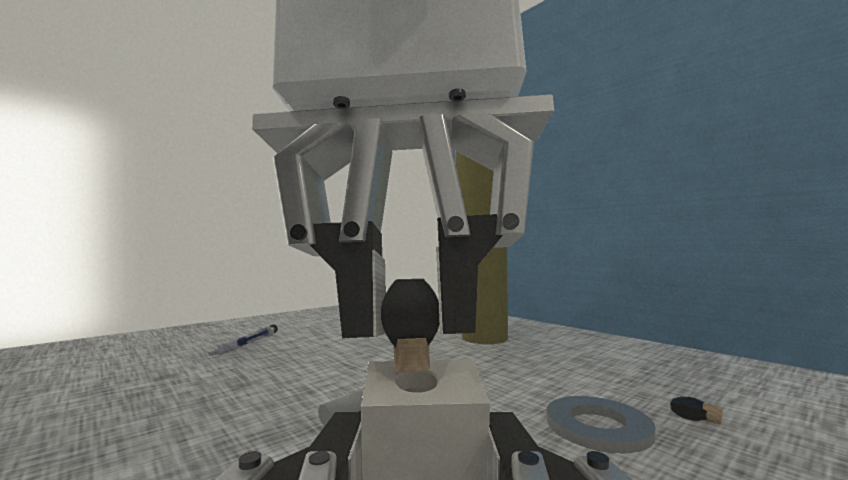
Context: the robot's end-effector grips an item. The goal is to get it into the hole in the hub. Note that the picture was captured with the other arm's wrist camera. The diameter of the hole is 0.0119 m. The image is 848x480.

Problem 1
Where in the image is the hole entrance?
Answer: (417, 380)

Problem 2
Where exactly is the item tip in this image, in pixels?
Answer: (412, 369)

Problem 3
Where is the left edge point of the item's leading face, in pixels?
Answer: (395, 370)

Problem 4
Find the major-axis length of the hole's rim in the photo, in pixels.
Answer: 41 px

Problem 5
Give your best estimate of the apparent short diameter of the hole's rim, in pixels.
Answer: 22 px

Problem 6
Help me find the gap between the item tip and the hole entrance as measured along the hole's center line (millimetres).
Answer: 2.7 mm

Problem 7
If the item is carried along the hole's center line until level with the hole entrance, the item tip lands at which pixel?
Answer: (412, 378)

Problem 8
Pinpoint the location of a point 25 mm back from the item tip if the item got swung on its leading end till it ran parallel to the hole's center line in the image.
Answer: (412, 286)

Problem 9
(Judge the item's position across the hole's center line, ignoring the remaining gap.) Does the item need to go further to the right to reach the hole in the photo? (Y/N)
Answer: Y

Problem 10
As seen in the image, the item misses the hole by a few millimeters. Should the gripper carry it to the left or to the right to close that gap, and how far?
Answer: To the right, 1.4 mm

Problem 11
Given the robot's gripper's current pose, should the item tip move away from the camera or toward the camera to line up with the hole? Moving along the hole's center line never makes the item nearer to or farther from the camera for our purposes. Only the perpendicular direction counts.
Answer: Toward

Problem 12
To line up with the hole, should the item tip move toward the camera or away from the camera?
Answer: Toward

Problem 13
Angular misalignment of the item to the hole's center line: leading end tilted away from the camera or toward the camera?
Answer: Toward

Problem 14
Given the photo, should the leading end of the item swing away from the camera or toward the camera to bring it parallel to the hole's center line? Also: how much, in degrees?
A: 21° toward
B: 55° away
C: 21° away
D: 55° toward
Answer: C

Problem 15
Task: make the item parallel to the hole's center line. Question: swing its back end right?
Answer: Yes
